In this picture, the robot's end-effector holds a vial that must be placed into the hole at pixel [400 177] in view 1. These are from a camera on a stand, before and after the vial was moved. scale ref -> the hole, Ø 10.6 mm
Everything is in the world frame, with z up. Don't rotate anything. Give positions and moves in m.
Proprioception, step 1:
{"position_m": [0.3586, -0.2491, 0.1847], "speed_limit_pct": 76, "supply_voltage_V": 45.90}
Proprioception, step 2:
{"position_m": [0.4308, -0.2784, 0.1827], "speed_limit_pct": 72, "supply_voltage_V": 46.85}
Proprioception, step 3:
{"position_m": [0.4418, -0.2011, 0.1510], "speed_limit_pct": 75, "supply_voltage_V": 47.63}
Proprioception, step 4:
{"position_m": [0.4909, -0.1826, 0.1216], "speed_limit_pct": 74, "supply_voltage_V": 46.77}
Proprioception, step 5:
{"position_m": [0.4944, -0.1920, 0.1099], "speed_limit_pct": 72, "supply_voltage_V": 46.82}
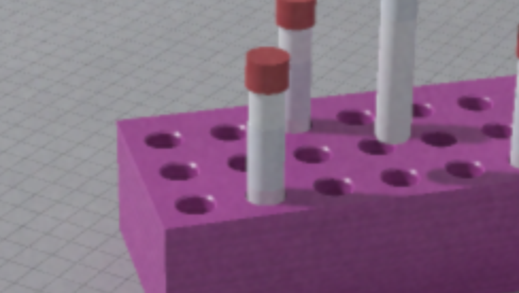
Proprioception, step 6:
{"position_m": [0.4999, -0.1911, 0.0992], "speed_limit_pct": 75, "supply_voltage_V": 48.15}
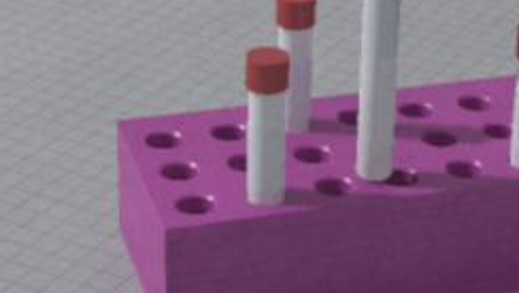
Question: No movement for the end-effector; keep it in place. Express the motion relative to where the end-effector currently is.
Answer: [0.0000, 0.0000, 0.0000]
